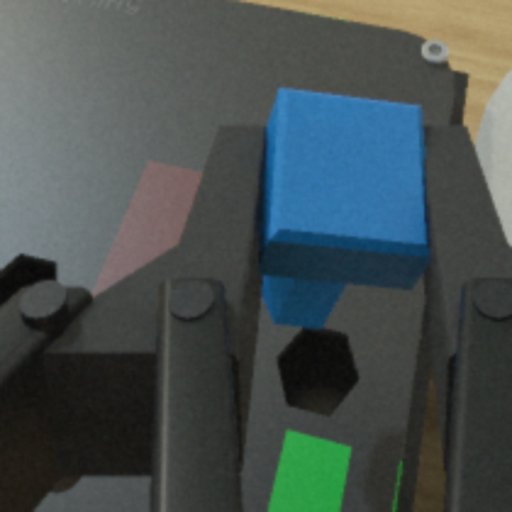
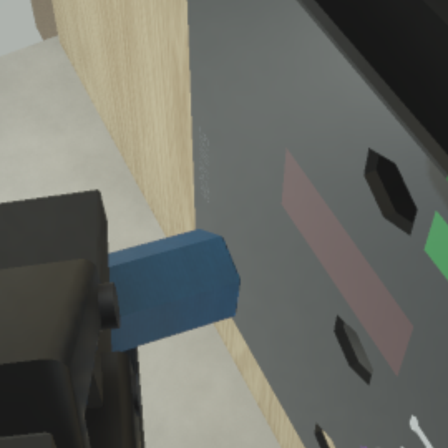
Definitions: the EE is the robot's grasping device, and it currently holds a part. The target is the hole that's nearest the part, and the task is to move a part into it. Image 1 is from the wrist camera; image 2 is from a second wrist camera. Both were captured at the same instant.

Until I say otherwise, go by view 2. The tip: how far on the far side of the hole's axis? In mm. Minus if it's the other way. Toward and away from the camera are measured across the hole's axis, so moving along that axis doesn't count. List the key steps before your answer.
View 2: tip at (219, 270), hole at (389, 191)
View 1: tip at (299, 282), hole at (317, 368)
Let g be the gap along the axis, d the offset away from view 2's camera, and s the offset downward in view 2
s ≈ 1.1 mm
In view 2 it looks 27.5 mm out along the axis: 0.91 g + 0.4 d = 27.5
In view 1 it looks -2.2 mm across the axis (right is positive): -0.72 d - 0.69 s = -2.2
Solving: g = 29.3 mm, d = 2.0 mm
Answer: 2.0
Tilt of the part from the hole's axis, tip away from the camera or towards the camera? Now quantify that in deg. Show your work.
If it were straight, the part would be seen about 77° from end-on
It's seen about 65° from end-on
Its back end leans 77 - 65 = 12° towards the camera, so its tip points away from the camera
Answer: away, 12°
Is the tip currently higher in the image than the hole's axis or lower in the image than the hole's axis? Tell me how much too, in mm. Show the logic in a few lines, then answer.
Tip at (219, 270), hole at (389, 191)
Gap along the axis ≈ 29.2 mm
Pushed straight in, it lands at (387, 199)
Its miss has a component of 7.1 px down in the image
Scale that way ≈ 6.66 px/mm
Offset = 7.1 / 6.66 = 1.1 mm
Answer: lower, 1.1 mm
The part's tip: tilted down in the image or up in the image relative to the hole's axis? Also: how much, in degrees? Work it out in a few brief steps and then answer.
Tip at (219, 270)
10 mm back along its center line: (160, 288)
If it were straight, that would be at (159, 296)
The difference has a component of 7.2 px up in the image
At about 6.96 px/mm, that's 7.2 / 6.96 = 1.0 mm
Its back end leans asin(1.0 / 10) = 6° that way, so its tip points down in the image
Answer: down, 6°
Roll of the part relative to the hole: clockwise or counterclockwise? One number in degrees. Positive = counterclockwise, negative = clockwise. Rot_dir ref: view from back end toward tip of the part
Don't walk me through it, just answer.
13
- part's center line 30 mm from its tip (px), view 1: (343, 186)
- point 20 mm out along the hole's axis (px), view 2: (274, 239)
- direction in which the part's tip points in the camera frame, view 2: [0.93, -0.18, 0.33]
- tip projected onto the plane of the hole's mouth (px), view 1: (304, 365)
